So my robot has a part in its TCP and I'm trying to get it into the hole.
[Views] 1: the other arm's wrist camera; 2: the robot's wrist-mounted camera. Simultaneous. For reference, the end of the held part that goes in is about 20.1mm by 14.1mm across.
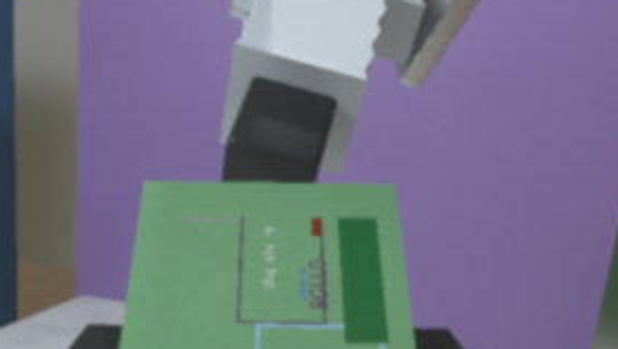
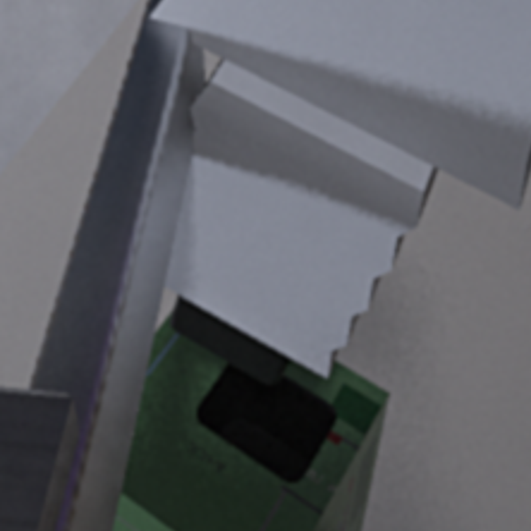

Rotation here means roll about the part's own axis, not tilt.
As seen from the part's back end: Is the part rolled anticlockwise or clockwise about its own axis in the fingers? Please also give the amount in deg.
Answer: 18° clockwise
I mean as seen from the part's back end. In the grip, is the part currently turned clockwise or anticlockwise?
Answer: clockwise
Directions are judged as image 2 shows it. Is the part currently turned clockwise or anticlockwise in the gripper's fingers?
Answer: clockwise
